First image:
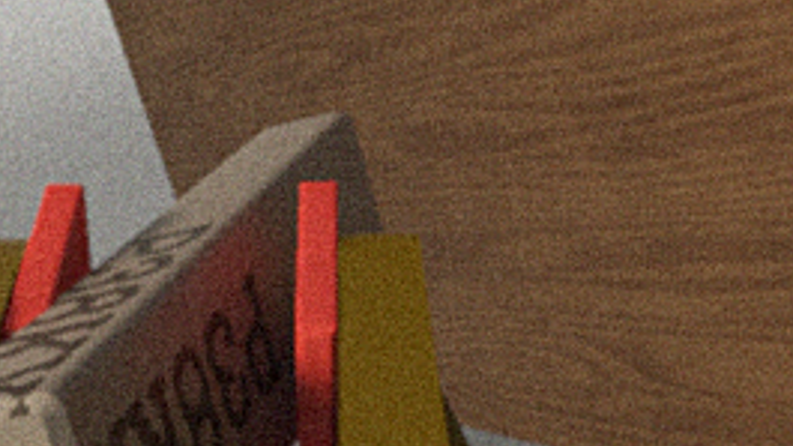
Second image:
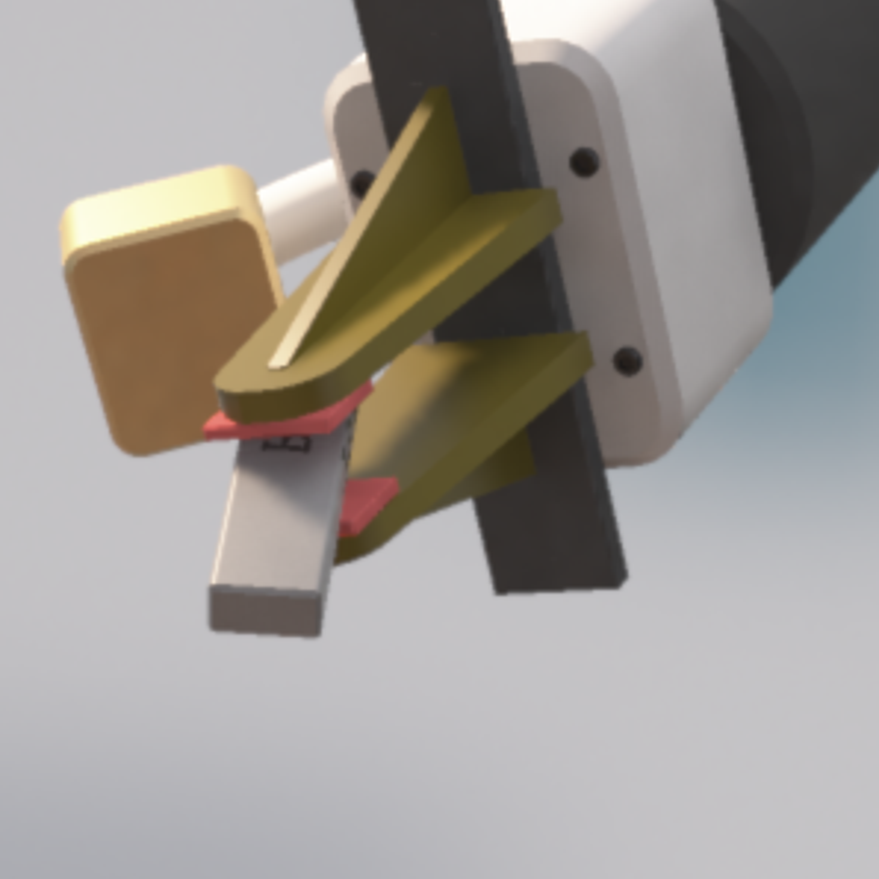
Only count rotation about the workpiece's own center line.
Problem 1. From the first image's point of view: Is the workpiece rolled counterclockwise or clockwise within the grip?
Counterclockwise

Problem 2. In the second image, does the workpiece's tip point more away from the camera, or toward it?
Toward

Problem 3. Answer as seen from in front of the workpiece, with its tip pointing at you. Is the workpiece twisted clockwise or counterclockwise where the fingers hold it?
Clockwise

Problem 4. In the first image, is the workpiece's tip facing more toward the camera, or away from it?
Away
